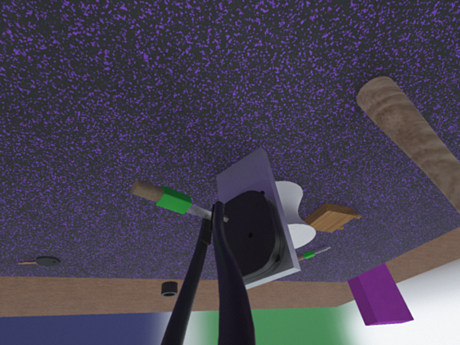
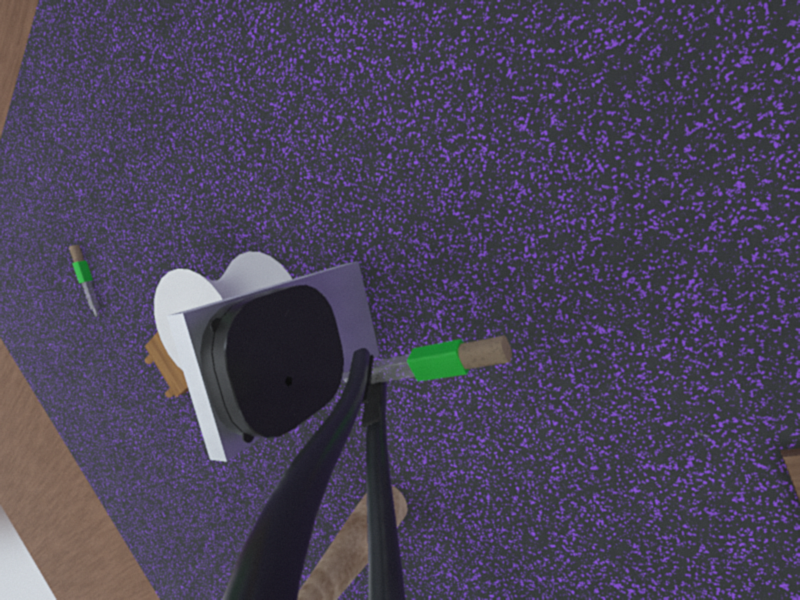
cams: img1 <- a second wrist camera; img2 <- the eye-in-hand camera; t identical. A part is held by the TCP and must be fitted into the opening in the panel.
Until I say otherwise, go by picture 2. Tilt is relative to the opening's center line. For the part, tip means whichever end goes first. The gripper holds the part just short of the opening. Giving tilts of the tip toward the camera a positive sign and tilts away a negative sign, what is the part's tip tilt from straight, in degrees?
-2.8°
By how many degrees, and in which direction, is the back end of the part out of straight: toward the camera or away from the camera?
2.8°, toward the camera
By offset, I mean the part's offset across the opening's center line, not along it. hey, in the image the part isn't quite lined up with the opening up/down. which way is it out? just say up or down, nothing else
up
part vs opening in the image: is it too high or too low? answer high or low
high
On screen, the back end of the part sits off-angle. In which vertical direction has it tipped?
Up
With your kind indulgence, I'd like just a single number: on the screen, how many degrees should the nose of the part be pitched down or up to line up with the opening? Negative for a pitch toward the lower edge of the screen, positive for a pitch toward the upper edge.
+6.7°
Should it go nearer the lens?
Yes
